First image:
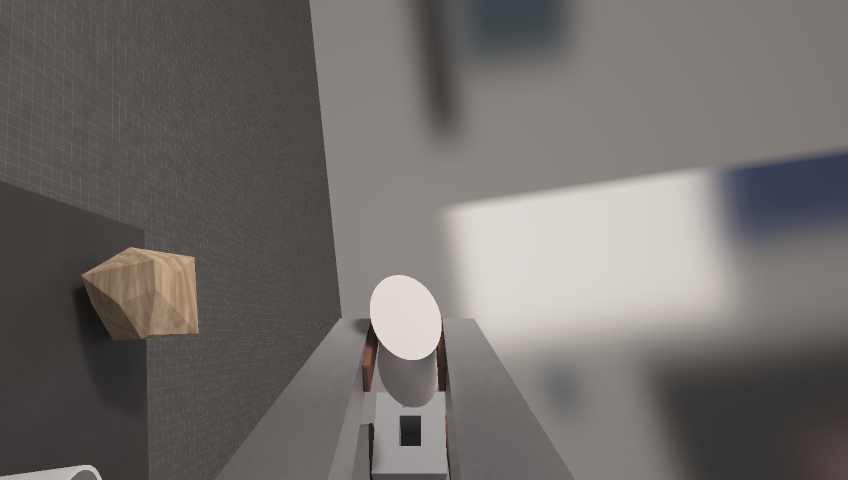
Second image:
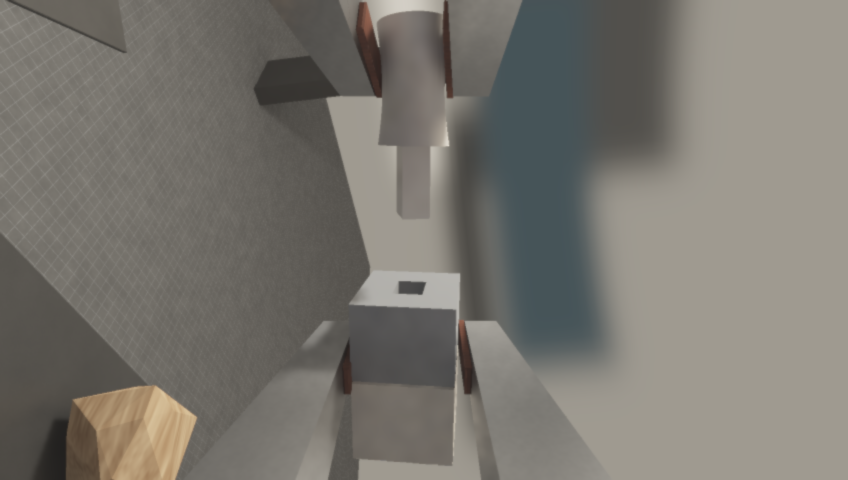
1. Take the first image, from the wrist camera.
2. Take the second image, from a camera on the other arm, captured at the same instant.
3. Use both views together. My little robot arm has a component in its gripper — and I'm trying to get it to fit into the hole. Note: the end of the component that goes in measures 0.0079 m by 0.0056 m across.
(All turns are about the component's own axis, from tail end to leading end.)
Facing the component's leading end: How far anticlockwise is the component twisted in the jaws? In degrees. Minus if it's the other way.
-17
